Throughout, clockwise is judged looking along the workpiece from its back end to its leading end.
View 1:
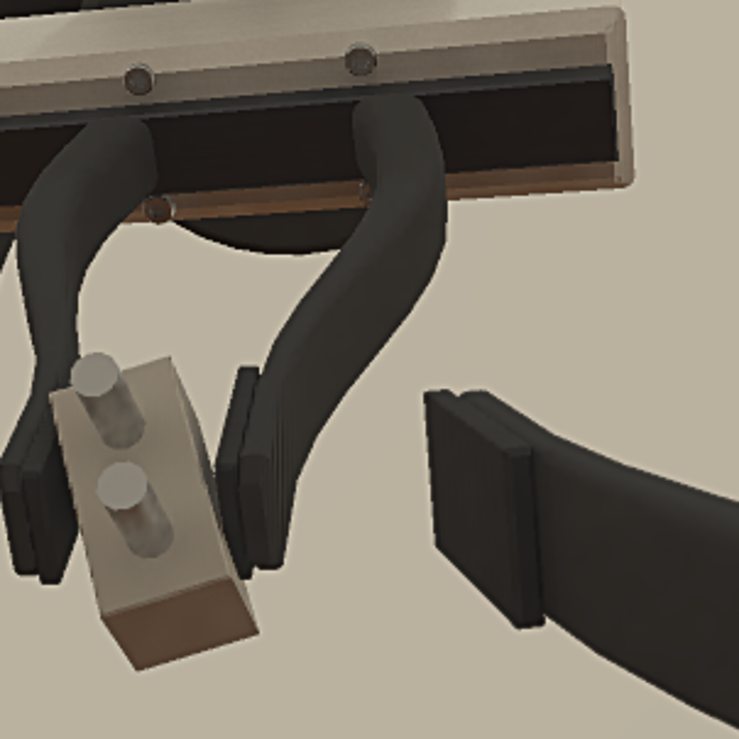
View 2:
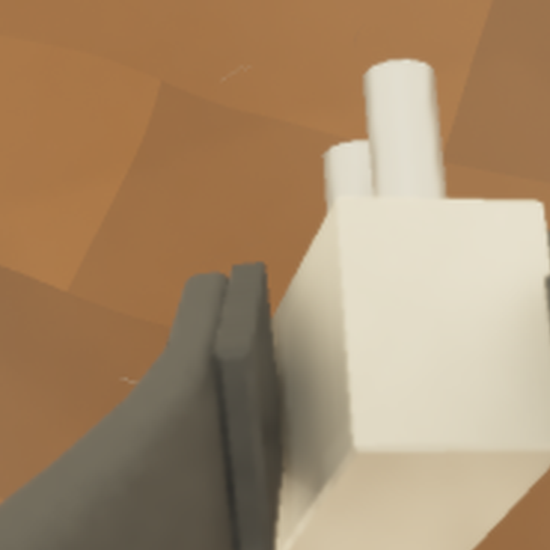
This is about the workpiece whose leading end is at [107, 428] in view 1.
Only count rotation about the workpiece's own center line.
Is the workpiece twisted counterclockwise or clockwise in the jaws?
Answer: clockwise

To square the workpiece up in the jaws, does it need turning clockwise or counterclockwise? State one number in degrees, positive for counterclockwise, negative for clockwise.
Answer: 16
